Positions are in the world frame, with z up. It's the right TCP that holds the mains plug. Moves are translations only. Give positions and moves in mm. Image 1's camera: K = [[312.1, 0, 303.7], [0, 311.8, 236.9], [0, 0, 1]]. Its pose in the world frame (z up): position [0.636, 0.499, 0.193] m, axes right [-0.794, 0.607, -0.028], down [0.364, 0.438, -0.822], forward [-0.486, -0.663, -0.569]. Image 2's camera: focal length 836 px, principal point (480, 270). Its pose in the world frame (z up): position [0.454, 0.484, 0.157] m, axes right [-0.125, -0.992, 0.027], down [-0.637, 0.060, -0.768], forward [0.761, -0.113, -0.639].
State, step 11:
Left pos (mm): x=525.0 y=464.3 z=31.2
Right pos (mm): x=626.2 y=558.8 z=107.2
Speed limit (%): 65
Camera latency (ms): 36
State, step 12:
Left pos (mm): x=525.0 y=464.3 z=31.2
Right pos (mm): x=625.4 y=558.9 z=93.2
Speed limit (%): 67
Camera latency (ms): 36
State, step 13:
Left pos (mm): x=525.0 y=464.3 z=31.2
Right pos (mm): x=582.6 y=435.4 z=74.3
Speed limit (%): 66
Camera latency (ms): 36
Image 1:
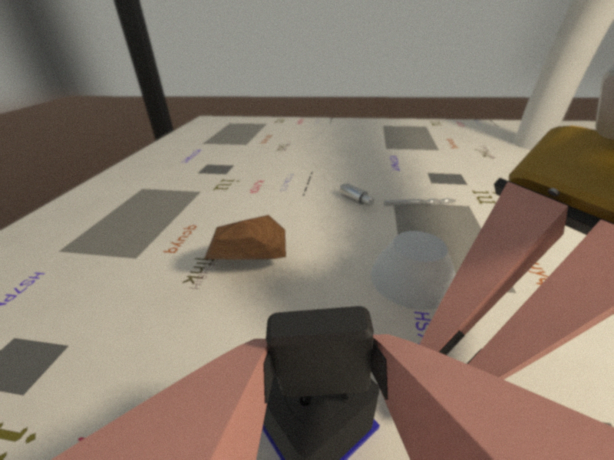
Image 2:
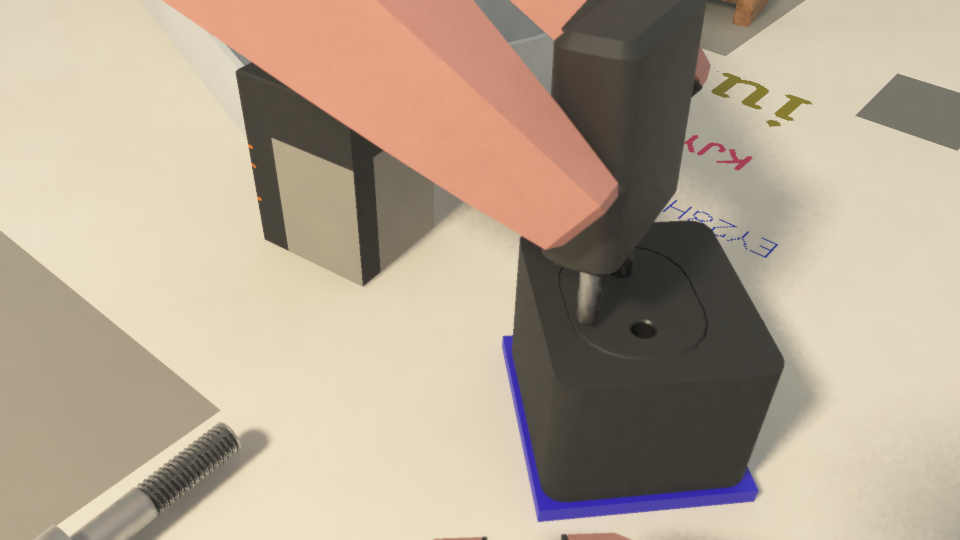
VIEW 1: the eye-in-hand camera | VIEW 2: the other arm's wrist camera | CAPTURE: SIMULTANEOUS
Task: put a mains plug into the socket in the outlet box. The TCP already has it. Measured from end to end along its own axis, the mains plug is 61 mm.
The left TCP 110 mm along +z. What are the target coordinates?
x=525.0 y=464.3 z=141.2
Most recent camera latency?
36 ms
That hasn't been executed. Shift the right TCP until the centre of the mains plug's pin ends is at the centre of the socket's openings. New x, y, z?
x=582.2 y=429.6 z=73.3
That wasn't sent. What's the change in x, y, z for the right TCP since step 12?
x=-42.8 y=-123.5 z=-18.9
